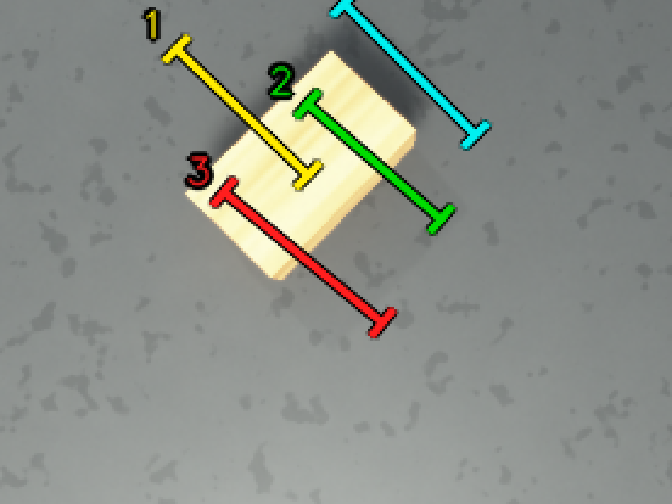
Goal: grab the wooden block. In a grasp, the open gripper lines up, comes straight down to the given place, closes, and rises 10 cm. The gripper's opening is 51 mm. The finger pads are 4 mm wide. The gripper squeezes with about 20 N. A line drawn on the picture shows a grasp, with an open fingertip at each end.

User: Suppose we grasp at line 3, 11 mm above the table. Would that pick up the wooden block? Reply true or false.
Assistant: false
